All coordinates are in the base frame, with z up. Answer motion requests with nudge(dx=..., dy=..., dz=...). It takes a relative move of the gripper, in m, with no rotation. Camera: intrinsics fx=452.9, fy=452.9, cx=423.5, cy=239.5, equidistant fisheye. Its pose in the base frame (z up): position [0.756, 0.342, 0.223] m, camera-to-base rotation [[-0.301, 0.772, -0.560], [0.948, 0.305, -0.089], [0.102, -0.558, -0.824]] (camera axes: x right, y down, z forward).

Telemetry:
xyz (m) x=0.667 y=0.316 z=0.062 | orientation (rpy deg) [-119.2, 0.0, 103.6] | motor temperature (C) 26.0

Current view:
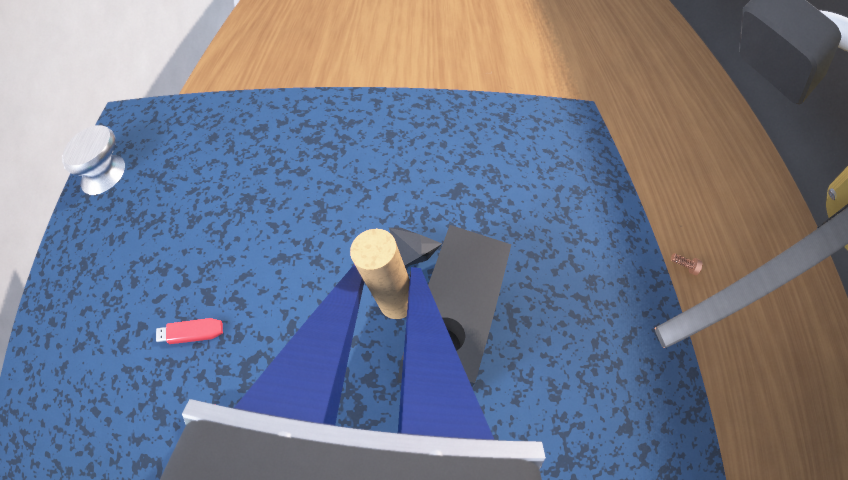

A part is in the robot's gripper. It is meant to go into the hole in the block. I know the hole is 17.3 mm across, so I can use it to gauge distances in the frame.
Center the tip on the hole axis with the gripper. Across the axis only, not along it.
nudge(dx=0.005, dy=0.025, dz=0.000)
